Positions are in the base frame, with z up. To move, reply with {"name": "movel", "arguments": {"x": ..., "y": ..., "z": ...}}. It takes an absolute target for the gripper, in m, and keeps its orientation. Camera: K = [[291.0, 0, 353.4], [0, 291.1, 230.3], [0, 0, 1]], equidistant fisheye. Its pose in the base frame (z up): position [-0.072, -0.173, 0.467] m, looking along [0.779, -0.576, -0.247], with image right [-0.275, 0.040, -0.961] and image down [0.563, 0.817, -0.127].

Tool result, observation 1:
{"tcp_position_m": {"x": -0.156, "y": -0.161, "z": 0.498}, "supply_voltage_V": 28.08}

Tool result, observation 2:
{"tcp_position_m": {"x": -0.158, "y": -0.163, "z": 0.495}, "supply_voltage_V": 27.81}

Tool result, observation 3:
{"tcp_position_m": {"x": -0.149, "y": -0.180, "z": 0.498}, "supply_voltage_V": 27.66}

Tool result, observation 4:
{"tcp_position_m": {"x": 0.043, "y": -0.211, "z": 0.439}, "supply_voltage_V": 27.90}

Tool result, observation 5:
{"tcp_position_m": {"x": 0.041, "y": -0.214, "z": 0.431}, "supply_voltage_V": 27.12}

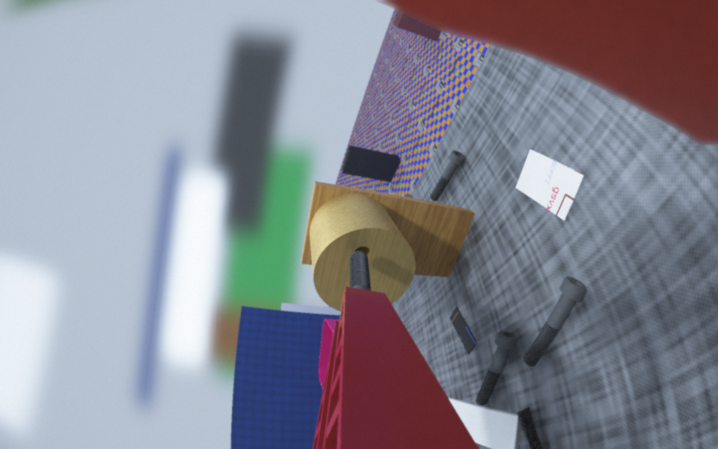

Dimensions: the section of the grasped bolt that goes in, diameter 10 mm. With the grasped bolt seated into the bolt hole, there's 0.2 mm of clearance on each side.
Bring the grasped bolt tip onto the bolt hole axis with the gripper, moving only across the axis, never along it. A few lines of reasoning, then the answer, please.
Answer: Now at {"x": 0.041, "y": -0.214, "z": 0.431}
Move by {"x": 0.001, "y": 0.001, "z": -0.004}
x: 0.041 + 0.001 = 0.042
y: -0.214 + 0.001 = -0.213
z: 0.431 - 0.004 = 0.427
So: {"name": "movel", "arguments": {"x": 0.042, "y": -0.213, "z": 0.427}}

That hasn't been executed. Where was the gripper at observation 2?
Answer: {"x": -0.158, "y": -0.163, "z": 0.495}
